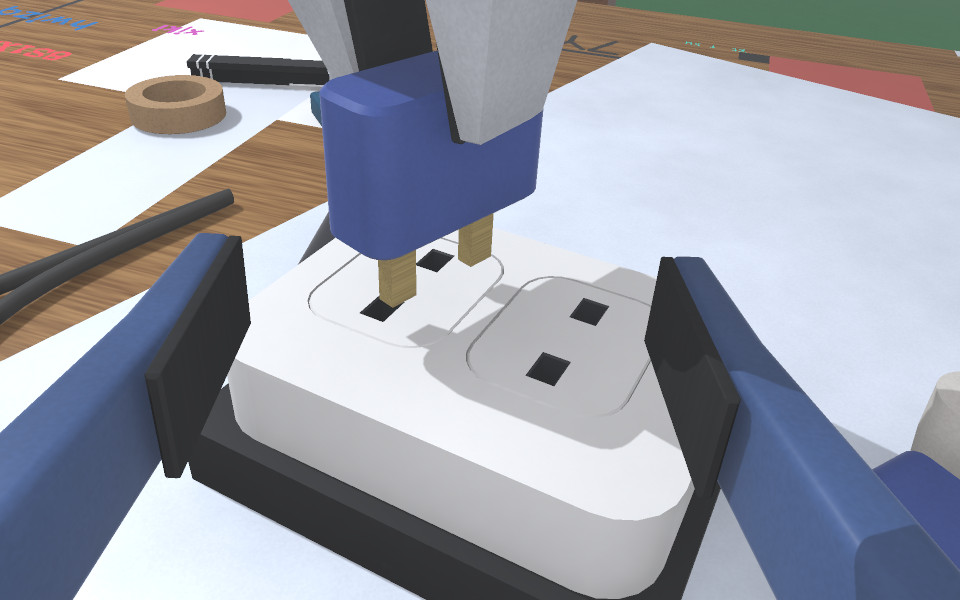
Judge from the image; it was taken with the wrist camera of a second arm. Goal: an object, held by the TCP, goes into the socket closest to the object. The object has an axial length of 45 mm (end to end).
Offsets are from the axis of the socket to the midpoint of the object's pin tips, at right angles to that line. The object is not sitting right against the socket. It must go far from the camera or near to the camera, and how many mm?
Far from the camera, by 8.5 mm.

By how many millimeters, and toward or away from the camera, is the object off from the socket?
8.5 mm toward the camera.

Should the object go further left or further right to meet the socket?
left

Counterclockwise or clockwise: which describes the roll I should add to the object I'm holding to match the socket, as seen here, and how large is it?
Counterclockwise, 16.2°.

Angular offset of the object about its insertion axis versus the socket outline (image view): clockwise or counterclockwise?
clockwise
